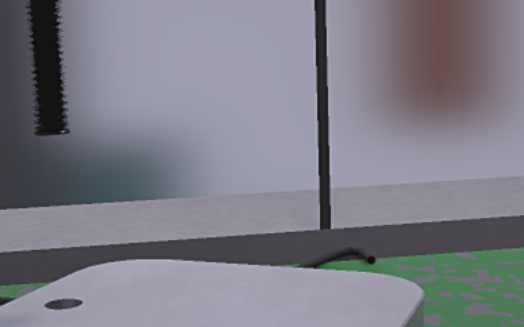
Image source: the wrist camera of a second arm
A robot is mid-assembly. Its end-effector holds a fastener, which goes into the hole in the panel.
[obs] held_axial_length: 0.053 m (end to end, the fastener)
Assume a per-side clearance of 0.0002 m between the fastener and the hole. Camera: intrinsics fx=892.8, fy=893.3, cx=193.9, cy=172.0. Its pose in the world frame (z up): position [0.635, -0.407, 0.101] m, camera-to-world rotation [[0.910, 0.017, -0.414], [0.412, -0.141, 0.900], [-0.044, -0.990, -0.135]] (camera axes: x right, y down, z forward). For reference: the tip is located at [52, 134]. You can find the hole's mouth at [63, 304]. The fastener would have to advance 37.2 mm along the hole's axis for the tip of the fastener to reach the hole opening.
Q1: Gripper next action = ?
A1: It's lined up and straight, so push it straight in.

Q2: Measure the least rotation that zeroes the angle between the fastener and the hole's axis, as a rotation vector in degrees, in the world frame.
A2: [0, 0, 0]

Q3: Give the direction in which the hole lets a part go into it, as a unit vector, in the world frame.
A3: [0.00, 0.00, -1.00]

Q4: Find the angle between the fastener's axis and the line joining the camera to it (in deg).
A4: 85 deg

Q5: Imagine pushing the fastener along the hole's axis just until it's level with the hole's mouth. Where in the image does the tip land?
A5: [63, 304]

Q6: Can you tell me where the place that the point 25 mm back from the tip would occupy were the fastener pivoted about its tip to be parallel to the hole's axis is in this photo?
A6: [44, 14]

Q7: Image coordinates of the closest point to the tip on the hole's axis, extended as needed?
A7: [52, 134]
